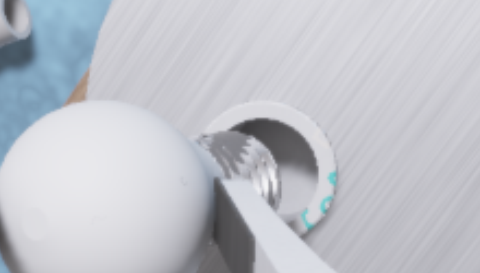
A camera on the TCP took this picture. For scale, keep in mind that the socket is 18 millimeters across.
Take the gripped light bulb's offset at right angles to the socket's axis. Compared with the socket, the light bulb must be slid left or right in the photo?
Right

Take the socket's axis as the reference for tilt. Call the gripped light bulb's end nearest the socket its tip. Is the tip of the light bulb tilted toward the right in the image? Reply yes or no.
yes

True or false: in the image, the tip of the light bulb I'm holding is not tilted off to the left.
True
